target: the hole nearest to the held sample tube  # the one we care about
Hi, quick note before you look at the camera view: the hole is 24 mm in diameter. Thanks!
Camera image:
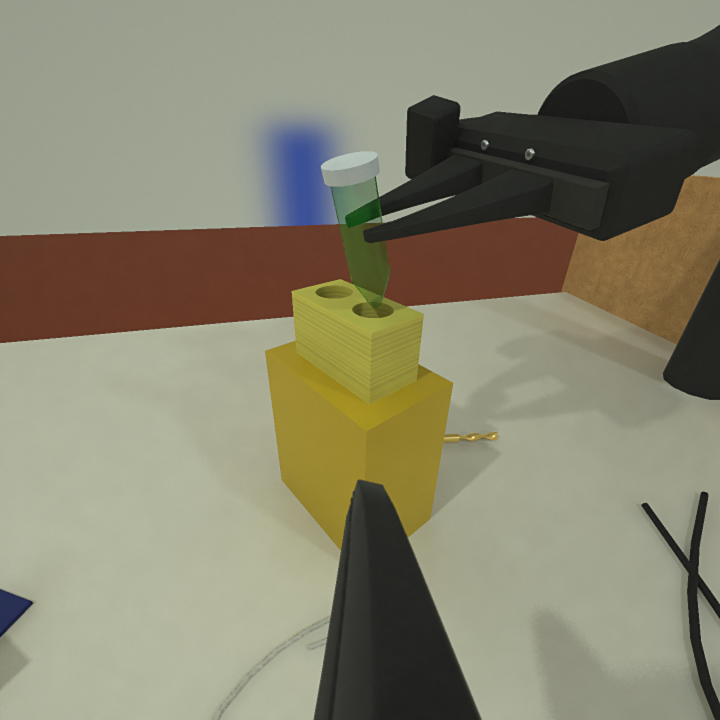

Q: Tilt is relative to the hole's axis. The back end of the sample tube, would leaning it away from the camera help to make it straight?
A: Yes

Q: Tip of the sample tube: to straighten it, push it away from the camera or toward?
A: Toward

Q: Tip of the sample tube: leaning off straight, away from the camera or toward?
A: Away

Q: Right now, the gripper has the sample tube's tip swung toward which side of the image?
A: Right

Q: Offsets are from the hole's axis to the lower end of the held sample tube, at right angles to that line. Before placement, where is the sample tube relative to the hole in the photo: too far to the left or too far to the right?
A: It's too far to the right.

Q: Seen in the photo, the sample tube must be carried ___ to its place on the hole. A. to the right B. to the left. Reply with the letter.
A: B

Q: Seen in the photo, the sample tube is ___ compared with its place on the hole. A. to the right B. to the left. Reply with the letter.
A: A
